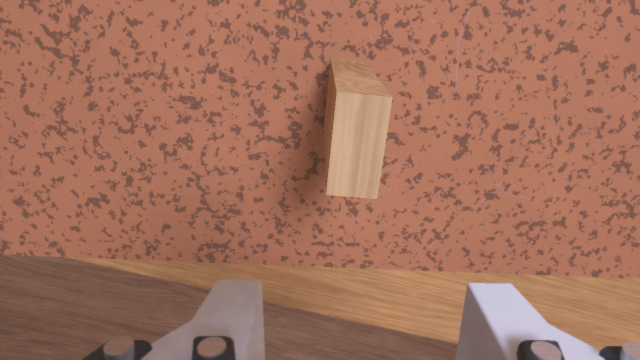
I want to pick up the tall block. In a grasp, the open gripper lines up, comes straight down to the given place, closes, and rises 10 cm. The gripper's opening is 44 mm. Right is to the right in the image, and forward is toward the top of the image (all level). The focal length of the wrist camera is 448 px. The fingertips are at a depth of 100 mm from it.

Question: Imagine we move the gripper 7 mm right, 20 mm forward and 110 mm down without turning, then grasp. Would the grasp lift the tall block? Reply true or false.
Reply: true
